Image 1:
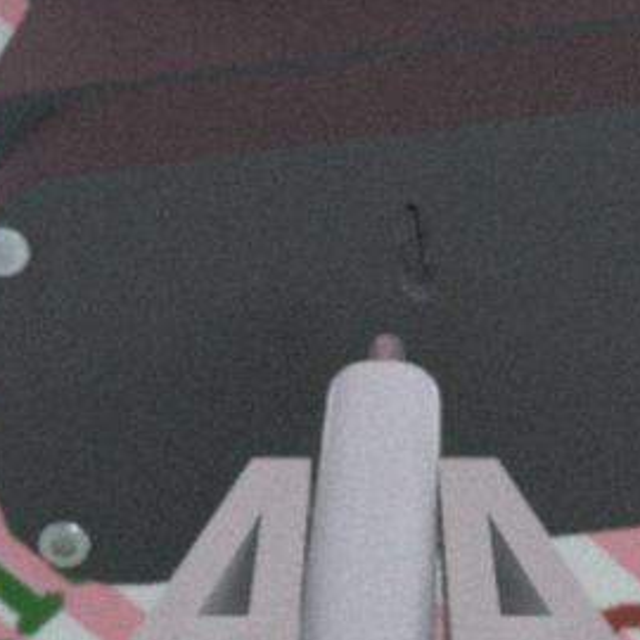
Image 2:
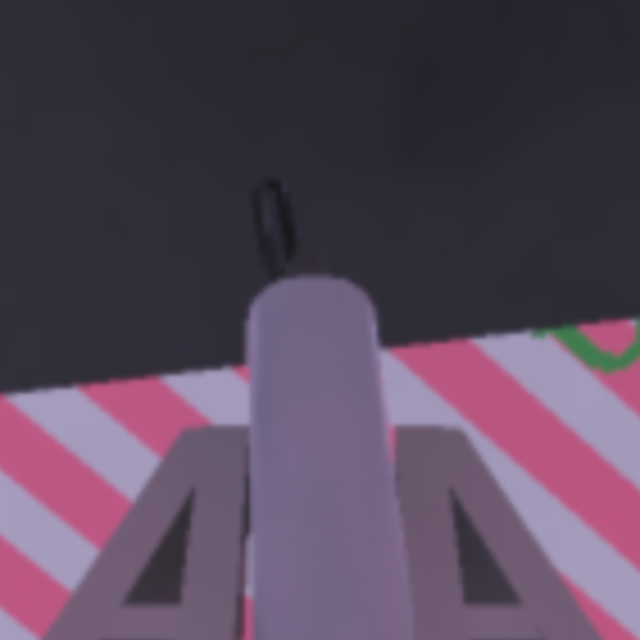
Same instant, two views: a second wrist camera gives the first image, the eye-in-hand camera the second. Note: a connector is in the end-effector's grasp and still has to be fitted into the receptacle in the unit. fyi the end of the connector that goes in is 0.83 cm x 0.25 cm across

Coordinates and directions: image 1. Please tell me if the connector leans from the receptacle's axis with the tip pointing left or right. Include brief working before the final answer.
Tip at [387, 383]
30 mm back along its center line: [371, 616]
If it were straight, that would be at [389, 609]
The difference has a component of 17.9 px left
At about 16.64 px/mm, that's 17.9 / 16.64 = 1.1 mm
Its tail end leans asin(1.1 / 30) = 2° that way, so its tip points right
So: Right
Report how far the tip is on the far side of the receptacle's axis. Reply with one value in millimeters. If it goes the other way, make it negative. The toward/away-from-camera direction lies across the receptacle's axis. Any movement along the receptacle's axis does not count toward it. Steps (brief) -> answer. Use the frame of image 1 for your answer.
Image 1: tip at [387, 383], receptacle at [415, 252]
Image 2: tip at [307, 305], receptacle at [276, 234]
Let g be the gap along the axis, d the offset away from image 1's camera, and s the offset to the right in image 1
s ≈ -2.5 mm
In image 1 it looks 9.6 mm out along the axis: 0.39 g + 0.92 d + 0.02 s = 9.6
In image 2 it looks 4.5 mm out along the axis: 0.43 g - 0.9 d + 0.06 s = 4.5
Solving: g = 17.4 mm, d = 3.1 mm
So: 3.1
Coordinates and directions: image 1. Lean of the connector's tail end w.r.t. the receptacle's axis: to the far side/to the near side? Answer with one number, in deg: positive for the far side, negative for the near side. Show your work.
If it were straight, the connector would be seen about 27° from end-on
It's seen about 28° from end-on
Its tail end leans 28 - 27 = 1° to the far side, so its tip points to the near side
So: 1
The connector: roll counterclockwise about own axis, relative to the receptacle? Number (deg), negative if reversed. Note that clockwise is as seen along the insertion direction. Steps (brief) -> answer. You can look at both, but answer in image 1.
Across its tip, its midline runs from [370, 383] to [404, 383]
Matched to the receptacle, that would run from [370, 385] to [403, 381]
So it's rolled about 8° clockwise
So: -8
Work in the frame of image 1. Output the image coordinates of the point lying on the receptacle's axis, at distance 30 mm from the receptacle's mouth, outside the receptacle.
[423, 424]
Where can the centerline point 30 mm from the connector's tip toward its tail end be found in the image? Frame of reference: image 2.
[325, 562]
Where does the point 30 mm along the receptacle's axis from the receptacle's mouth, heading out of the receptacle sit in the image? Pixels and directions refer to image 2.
[267, 451]
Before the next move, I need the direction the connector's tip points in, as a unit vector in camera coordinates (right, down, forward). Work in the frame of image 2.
[-0.04, -0.33, 0.94]
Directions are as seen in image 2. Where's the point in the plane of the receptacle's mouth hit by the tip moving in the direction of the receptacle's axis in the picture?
[308, 193]
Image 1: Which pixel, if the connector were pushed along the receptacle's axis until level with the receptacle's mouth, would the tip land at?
[386, 288]
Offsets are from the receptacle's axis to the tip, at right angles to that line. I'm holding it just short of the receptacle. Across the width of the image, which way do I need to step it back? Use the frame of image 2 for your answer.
To the left.
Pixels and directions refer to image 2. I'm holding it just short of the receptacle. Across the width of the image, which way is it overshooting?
To the right.
